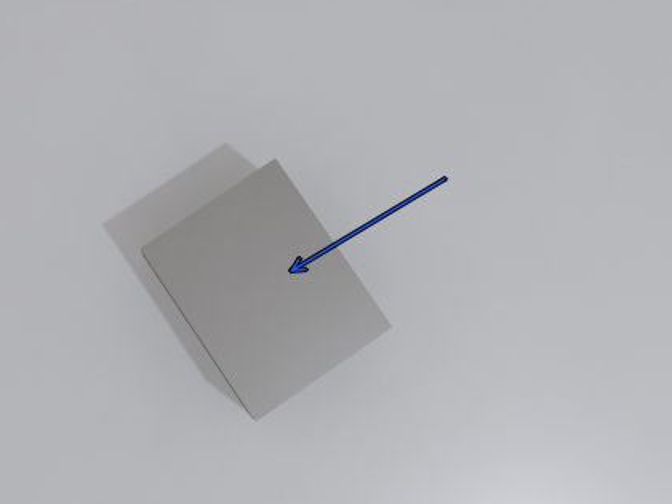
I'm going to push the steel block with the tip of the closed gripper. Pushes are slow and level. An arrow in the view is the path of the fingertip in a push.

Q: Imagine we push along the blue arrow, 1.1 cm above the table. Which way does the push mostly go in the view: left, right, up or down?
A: left

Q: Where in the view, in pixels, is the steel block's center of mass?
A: (260, 289)

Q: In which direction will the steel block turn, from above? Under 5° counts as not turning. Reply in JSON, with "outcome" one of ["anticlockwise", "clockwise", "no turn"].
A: {"outcome": "no turn"}
